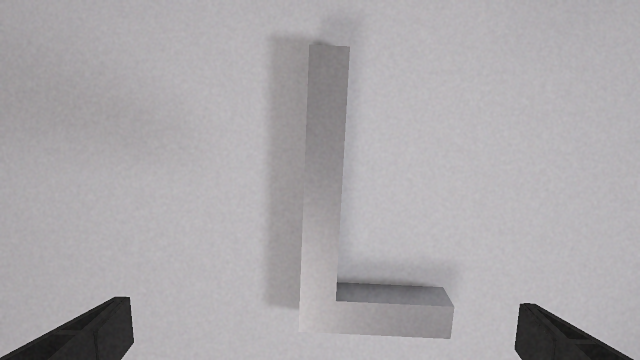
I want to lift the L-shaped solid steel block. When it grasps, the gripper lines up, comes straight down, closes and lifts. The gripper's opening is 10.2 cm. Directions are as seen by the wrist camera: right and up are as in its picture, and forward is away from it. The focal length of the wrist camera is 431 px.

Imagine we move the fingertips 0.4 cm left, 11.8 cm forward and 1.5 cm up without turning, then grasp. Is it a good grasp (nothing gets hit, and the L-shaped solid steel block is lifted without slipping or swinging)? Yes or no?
Yes

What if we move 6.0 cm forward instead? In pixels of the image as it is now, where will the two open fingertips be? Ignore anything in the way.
[196, 271] and [448, 275]

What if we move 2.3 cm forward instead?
[163, 296] and [483, 302]
